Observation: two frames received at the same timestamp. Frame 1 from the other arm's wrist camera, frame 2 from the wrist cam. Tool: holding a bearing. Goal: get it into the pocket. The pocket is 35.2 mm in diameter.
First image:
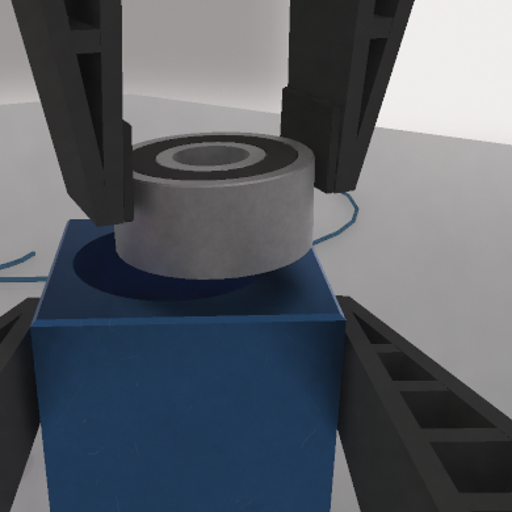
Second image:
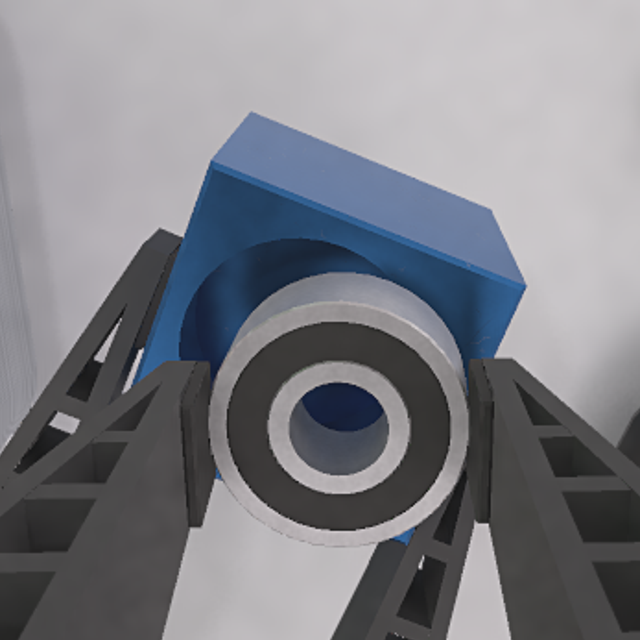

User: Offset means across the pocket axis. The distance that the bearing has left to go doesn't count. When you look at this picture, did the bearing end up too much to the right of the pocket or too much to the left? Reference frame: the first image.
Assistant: right
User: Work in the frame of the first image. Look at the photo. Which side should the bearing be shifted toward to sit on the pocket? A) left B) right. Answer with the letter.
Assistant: A
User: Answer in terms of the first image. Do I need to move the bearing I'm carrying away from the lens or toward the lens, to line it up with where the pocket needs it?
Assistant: I need to move it away from the lens.
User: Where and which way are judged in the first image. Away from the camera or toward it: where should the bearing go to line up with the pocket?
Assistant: Away from it
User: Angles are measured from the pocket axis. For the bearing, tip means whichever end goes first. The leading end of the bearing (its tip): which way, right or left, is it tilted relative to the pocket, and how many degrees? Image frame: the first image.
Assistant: Right, 2.3°
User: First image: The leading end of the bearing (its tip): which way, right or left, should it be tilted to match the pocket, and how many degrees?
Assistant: Left, 2.3°
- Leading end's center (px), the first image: (214, 239)
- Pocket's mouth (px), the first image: (171, 258)
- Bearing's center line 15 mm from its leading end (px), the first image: (210, 156)
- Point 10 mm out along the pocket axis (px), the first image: (170, 205)
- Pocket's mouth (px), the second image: (300, 355)
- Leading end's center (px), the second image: (345, 389)
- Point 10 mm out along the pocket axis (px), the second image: (295, 380)
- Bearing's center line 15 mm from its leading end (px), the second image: (339, 428)
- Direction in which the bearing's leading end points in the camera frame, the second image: [-0.01, -0.31, 0.95]
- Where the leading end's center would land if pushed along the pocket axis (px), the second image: (346, 379)
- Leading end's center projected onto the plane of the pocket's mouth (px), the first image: (214, 259)
